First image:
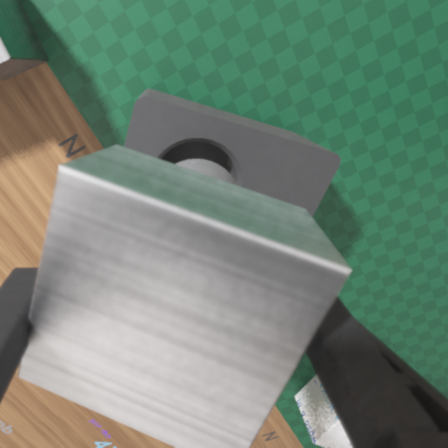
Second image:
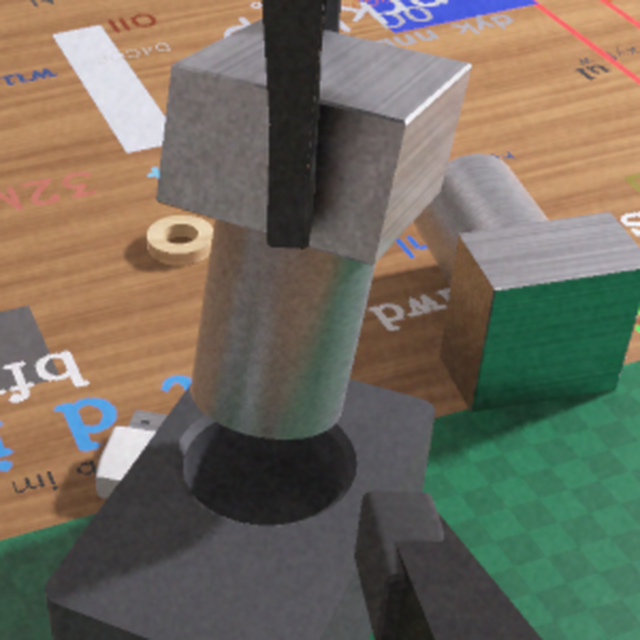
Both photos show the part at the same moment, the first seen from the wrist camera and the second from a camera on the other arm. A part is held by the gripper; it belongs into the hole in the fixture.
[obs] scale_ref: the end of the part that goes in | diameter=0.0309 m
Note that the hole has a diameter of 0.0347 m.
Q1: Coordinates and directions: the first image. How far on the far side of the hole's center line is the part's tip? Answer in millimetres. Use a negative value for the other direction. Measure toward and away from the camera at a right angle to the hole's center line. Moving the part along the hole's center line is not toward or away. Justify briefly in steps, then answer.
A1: The first image: leading end at x=196, y=201, hole at x=195, y=183
The second image: leading end at x=265, y=396, hole at x=265, y=459
Let g be the gap along the axis, d the offset away from the first image's camera, and s the offset to the right in the first image
s ≈ -1.2 mm
In the first image it looks 6.1 mm out along the axis: 0.37 g + 0.93 d + 0.01 s = 6.1
In the second image it looks 12.7 mm out along the axis: 0.72 g - 0.12 d - 0.69 s = 12.7
Solving: g = 16.5 mm, d = 0.0 mm
Final answer: 0.0
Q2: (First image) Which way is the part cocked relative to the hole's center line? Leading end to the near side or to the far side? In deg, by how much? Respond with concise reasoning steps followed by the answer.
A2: Leading end at x=196, y=201
50 mm back along its center line: x=173, y=274
If it were straight, that would be at x=220, y=300
The difference has a component of 31.9 px to the near side
At about 3.95 px/mm, that's 31.9 / 3.95 = 8.1 mm
Its tail end leans asin(8.1 / 50) = 9° that way, so its leading end points to the far side
Final answer: 9° to the far side
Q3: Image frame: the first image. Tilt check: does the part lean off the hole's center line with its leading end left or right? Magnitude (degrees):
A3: 9° right
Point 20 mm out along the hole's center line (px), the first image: x=200, y=204
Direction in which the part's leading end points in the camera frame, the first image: [0.20, -0.25, 0.95]
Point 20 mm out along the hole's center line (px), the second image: x=267, y=387
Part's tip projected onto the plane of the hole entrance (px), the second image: x=264, y=455
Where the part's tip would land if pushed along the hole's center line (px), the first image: x=192, y=184
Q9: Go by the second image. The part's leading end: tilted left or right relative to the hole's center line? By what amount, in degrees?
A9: 8° left
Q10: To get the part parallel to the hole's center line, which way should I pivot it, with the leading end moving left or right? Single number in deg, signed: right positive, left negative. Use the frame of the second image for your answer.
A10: 8
